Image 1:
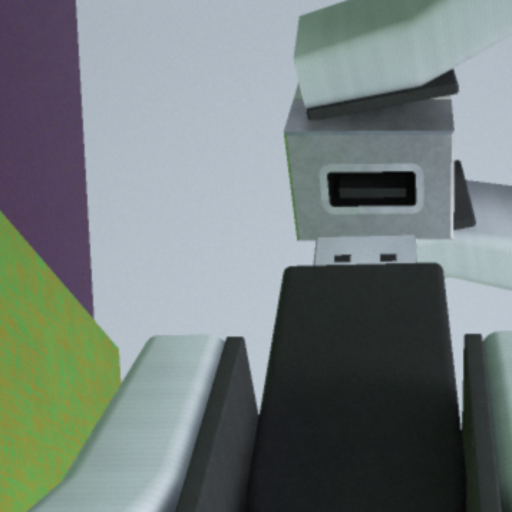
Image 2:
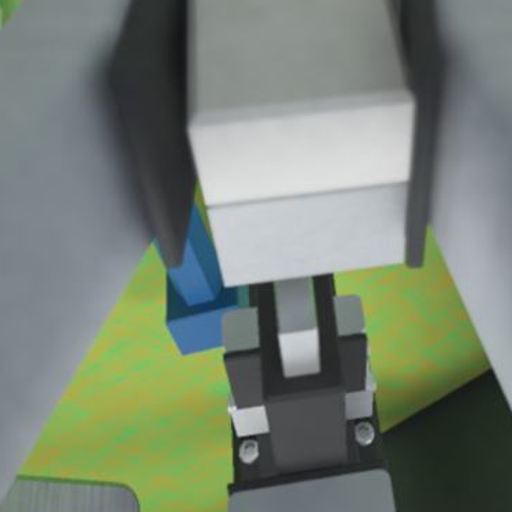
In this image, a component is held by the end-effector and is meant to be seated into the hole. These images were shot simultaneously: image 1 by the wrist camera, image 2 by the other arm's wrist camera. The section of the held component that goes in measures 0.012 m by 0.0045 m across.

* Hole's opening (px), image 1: [372, 189]
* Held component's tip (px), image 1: [367, 252]
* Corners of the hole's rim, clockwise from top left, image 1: [326, 171], [415, 171], [416, 206], [329, 206]
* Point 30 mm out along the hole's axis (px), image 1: [363, 297]
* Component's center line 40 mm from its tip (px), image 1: [362, 471]
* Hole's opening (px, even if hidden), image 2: [302, 168]
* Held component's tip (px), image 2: [293, 283]
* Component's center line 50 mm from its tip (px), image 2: [309, 437]
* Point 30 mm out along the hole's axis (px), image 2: [312, 305]
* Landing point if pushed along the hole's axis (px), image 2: [281, 173]
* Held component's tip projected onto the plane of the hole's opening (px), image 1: [373, 174]
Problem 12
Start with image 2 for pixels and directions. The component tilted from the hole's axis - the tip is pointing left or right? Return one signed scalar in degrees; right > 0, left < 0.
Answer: 0
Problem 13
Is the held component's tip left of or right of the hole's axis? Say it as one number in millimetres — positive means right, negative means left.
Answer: -2.1
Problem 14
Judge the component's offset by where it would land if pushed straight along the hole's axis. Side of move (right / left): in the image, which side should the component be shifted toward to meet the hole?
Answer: Right
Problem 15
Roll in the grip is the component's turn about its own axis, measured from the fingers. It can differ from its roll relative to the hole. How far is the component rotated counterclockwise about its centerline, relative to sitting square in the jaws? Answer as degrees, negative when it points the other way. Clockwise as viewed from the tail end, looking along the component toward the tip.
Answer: 0
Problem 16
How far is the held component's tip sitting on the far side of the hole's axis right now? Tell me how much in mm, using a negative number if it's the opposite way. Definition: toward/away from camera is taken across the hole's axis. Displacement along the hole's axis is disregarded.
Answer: -0.3
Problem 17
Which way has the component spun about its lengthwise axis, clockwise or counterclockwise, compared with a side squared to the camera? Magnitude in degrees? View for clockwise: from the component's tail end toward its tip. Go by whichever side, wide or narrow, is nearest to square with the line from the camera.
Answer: 0°
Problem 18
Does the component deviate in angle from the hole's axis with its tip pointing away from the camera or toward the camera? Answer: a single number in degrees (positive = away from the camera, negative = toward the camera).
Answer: 2
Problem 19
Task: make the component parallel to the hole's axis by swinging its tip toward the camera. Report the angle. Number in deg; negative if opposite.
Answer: 2
